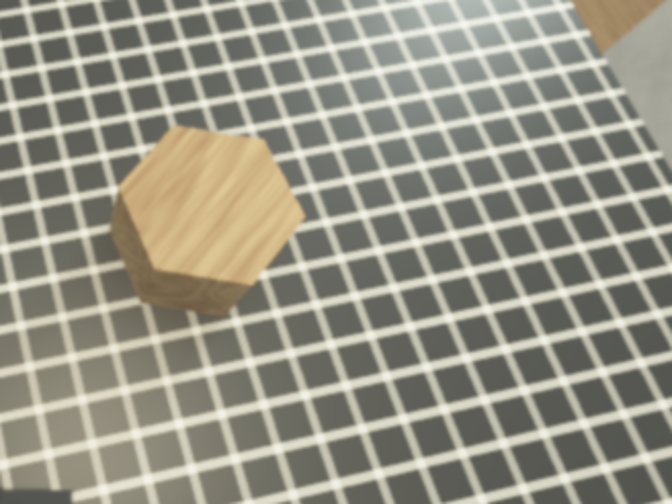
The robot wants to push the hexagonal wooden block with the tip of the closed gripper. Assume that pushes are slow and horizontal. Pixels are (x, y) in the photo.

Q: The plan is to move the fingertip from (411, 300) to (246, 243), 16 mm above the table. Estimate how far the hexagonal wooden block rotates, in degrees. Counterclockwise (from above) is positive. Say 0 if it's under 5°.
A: 0
